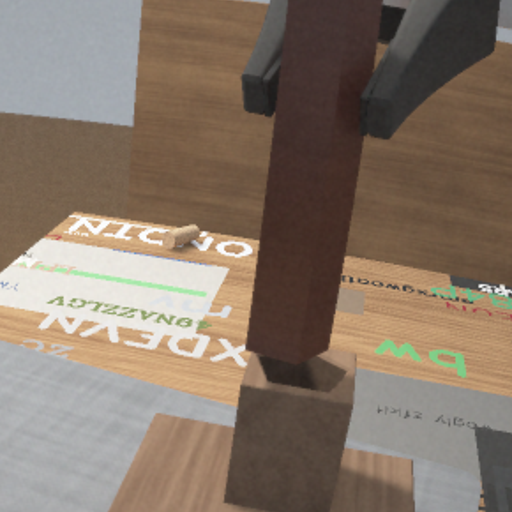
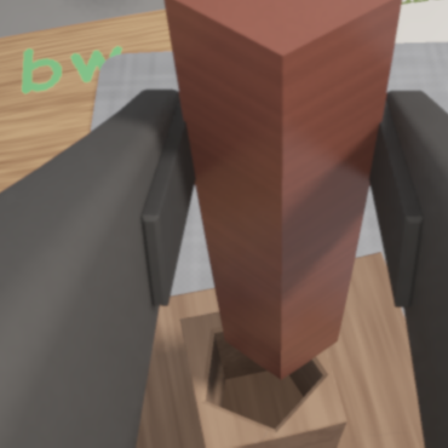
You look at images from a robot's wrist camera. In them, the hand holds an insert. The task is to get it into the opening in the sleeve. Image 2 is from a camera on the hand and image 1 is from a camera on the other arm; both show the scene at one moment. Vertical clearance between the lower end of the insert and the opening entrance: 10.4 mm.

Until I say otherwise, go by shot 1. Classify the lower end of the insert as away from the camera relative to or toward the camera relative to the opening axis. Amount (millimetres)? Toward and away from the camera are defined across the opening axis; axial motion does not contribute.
Toward, 6.6 mm

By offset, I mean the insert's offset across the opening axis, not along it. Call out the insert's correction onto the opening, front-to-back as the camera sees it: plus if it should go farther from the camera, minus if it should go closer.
+6.6 mm

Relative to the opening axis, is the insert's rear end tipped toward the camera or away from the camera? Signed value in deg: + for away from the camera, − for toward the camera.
0

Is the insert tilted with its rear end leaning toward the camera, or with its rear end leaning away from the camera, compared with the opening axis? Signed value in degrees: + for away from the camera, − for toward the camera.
0

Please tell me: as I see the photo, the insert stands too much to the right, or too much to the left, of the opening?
Too much to the left

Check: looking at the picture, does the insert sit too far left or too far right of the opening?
Too far left

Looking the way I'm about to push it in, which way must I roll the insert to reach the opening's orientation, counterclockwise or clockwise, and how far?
Counterclockwise, 14°.
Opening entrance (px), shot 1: (302,367)
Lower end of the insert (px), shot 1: (283,343)
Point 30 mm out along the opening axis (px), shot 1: (316,280)
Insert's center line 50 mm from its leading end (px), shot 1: (306,186)
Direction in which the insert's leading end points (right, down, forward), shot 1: [-0.08, 0.89, 0.46]
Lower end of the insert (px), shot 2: (281,324)
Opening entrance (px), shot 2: (260,369)
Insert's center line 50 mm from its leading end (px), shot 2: (282,220)
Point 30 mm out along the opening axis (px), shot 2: (256,326)
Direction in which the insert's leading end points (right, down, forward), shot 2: [0.01, 0.65, 0.76]
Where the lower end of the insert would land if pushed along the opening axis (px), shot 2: (281,339)
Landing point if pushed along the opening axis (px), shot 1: (278,373)
